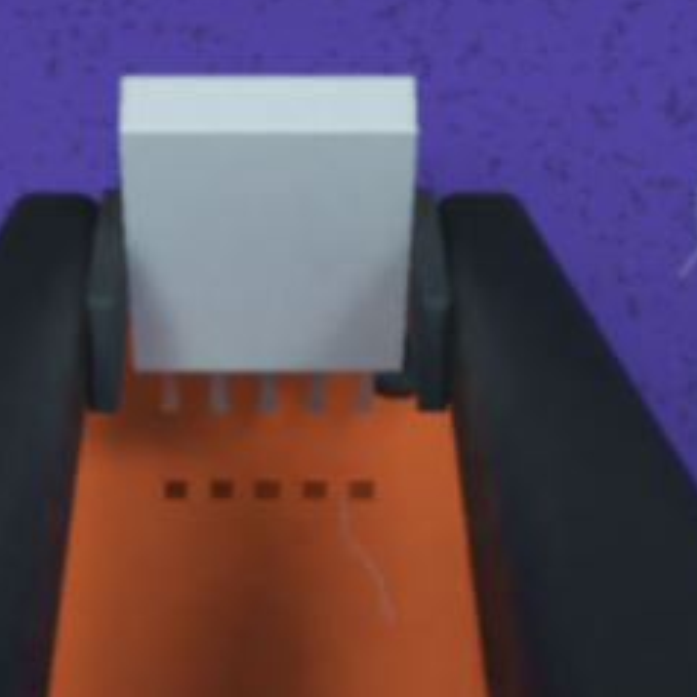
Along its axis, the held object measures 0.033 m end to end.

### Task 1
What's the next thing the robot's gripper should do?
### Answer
It's lined up and straight, so slide it straight in.
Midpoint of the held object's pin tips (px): (267, 406)
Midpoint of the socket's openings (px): (267, 488)
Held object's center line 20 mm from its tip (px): (267, 233)
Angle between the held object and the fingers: 63°
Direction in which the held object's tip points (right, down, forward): [0.00, 0.70, 0.72]
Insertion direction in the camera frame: [0.00, 0.70, 0.72]
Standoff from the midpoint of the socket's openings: 10.8 mm
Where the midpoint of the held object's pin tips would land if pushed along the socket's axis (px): (267, 488)
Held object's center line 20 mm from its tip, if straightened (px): (267, 232)
